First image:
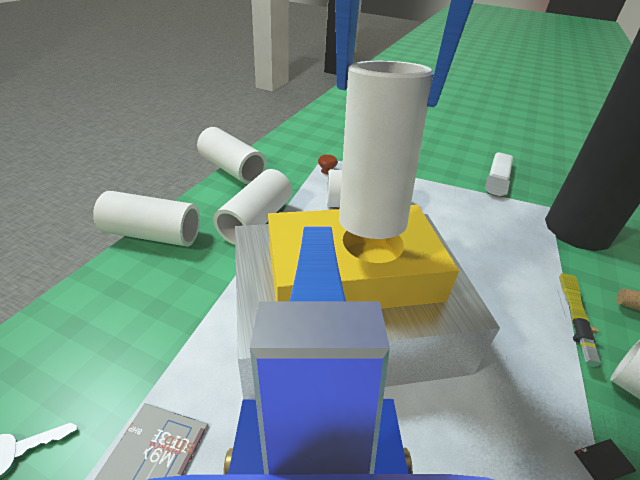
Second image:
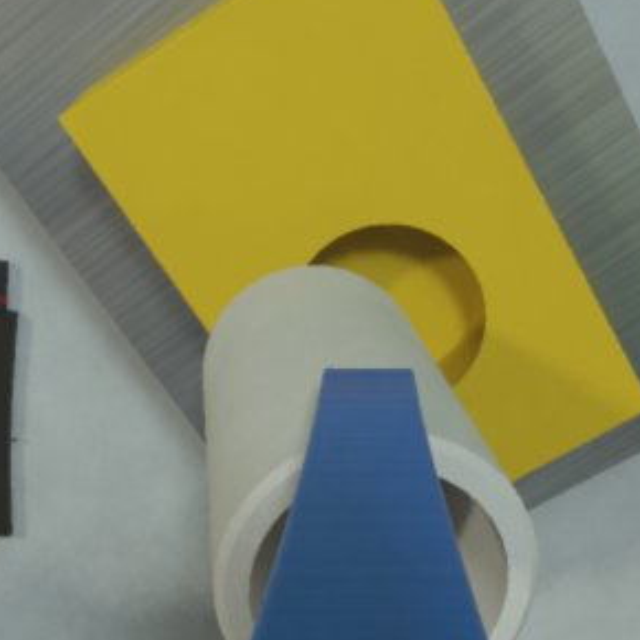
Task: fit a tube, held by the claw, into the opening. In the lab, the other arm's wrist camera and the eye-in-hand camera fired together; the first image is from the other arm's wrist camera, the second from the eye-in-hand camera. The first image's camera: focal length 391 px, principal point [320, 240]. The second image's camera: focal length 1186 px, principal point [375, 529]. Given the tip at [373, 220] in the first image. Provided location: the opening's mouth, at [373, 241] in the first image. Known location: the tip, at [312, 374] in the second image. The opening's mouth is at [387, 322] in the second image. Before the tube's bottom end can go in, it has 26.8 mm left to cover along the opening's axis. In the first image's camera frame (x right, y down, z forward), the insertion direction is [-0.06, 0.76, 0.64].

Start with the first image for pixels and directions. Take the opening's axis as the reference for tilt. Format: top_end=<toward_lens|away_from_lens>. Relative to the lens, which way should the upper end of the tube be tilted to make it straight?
top_end=toward_lens

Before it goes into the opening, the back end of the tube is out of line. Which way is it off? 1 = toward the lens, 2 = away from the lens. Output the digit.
2

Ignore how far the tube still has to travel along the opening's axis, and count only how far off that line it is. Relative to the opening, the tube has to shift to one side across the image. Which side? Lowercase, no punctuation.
right

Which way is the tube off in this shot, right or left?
It's off to the left.

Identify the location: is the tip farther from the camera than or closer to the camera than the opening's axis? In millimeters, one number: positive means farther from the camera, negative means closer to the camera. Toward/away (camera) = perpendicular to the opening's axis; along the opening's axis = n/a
-14.1

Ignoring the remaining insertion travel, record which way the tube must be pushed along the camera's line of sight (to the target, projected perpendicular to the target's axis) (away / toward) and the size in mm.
Away, 14.1 mm

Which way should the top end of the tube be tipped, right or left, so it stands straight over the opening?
It should be tipped right.
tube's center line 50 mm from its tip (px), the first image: [383, 132]
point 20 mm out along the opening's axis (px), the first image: [377, 216]
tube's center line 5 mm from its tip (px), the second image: [315, 383]
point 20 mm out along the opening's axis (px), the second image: [392, 360]
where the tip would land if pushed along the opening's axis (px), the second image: [314, 321]
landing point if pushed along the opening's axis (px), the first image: [366, 255]
